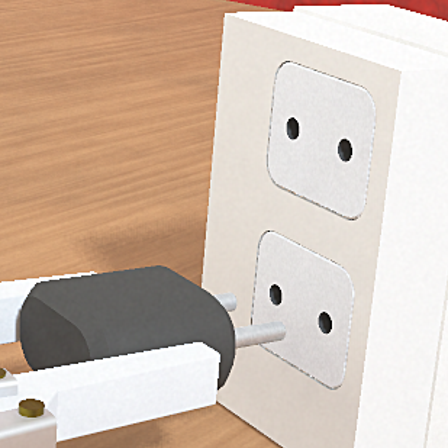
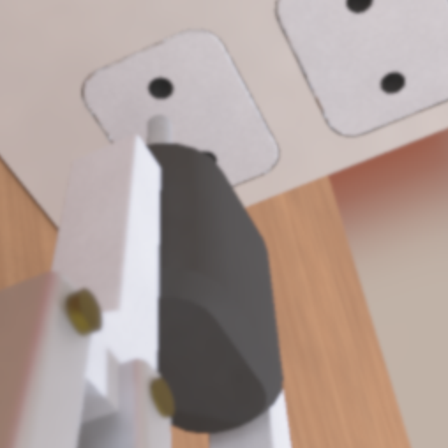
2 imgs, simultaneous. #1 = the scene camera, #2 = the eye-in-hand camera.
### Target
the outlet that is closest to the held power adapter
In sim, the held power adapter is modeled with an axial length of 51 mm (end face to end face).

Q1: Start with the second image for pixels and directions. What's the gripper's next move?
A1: It's lined up and straight, so slide it straight in.
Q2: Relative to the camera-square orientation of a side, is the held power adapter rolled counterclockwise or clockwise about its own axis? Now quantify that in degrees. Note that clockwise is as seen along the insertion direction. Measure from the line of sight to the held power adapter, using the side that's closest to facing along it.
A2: 26° counterclockwise
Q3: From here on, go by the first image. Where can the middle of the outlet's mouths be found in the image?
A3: [299, 308]
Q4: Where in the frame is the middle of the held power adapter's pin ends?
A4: [256, 315]
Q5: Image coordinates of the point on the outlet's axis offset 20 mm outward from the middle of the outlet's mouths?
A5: [228, 320]
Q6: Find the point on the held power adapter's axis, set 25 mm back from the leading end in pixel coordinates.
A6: [162, 331]
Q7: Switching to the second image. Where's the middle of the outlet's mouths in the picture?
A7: [183, 125]
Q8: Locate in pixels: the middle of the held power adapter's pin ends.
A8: [183, 161]
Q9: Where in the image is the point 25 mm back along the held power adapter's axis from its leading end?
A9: [185, 250]
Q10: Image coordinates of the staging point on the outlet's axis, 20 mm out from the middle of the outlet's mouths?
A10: [184, 188]
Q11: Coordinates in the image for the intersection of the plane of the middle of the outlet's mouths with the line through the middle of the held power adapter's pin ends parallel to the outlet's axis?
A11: [182, 124]
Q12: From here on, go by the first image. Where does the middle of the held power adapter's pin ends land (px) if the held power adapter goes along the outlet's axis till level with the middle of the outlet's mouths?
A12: [299, 308]
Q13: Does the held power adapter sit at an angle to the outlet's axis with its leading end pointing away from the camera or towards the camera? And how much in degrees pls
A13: 0°
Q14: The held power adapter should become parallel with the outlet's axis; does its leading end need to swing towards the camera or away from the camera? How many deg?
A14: 0°
